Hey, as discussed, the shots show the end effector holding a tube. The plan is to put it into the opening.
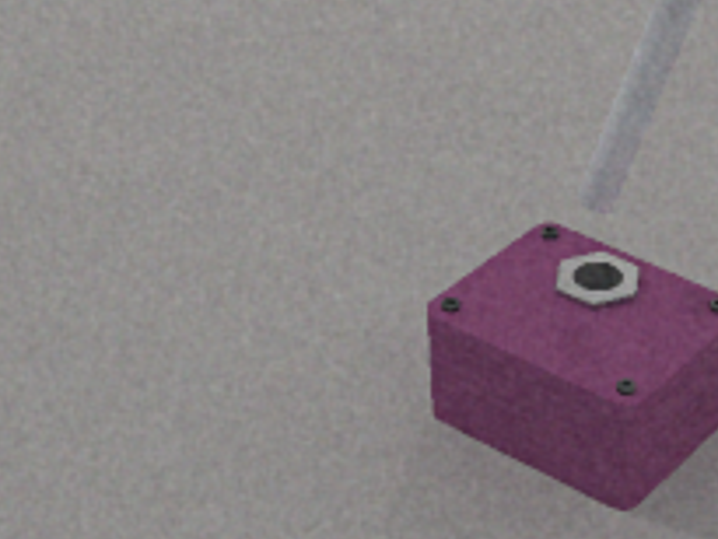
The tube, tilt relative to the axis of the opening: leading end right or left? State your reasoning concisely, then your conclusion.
Leading end at [594, 202]
50 mm back along its center line: [672, 14]
If it were straight, that would be at [599, 10]
The difference has a component of 74.2 px right
At about 4.5 px/mm, that's 74.2 / 4.5 = 16.5 mm
Its back end leans asin(16.5 / 50) = 19° that way, so its leading end points left
So: left
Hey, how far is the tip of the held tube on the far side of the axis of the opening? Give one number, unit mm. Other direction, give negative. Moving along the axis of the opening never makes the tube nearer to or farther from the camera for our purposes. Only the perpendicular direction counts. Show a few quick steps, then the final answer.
Leading end at [594, 202], opening at [597, 276]
Gap along the axis ≈ 17.9 mm
Pushed straight in, it lands at [593, 264]
Its miss has a component of 11.5 px farther from the camera
Scale that way ≈ 2.35 px/mm
Offset = 11.5 / 2.35 = 4.9 mm
So: +4.9
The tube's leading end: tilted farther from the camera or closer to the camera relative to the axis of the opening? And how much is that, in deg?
closer, 7°
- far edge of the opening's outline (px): [598, 261]
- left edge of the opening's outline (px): [572, 275]
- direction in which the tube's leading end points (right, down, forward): [-0.37, 0.79, 0.50]
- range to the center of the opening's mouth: 40.4 cm
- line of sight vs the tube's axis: 66°
